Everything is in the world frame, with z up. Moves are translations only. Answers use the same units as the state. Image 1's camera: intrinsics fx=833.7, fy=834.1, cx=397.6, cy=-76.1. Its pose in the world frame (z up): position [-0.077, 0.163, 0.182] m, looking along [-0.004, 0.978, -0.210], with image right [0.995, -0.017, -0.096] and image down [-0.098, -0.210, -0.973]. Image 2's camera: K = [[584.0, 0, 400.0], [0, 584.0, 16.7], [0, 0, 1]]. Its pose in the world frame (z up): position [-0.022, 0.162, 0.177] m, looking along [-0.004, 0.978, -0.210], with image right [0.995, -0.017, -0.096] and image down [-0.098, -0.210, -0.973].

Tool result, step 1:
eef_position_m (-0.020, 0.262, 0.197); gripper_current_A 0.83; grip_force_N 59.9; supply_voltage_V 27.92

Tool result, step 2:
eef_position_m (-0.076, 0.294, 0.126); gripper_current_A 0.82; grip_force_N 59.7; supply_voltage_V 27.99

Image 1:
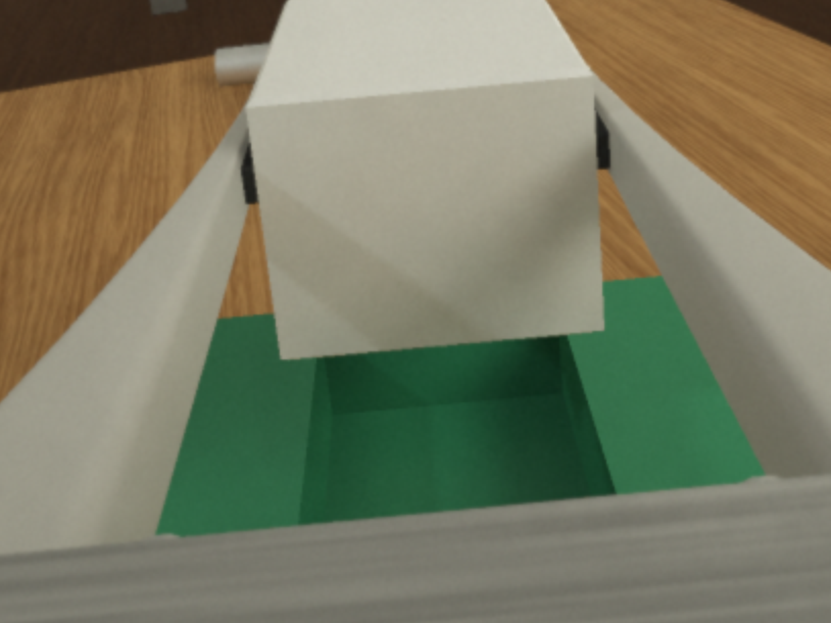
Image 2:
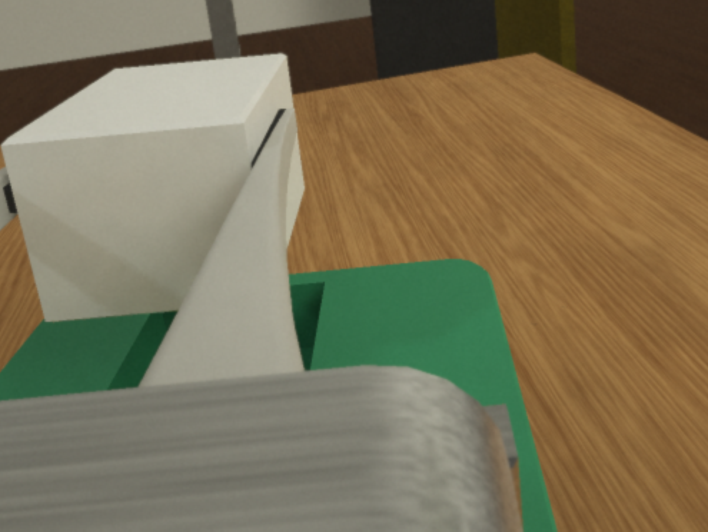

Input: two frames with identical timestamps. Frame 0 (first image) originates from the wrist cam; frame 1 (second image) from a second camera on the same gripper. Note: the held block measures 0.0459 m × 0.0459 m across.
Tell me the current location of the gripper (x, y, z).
(-0.076, 0.294, 0.126)

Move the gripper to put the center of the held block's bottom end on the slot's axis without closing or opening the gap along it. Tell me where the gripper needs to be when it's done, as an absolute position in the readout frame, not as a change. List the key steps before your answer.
Now at (-0.076, 0.294, 0.126)
Move by (0.000, 0.001, 0.000)
x: -0.076 + 0.000 = -0.076
y: 0.294 + 0.001 = 0.295
z: 0.126 + 0.000 = 0.126
So: (-0.076, 0.295, 0.126)

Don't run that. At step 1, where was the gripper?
(-0.020, 0.262, 0.197)
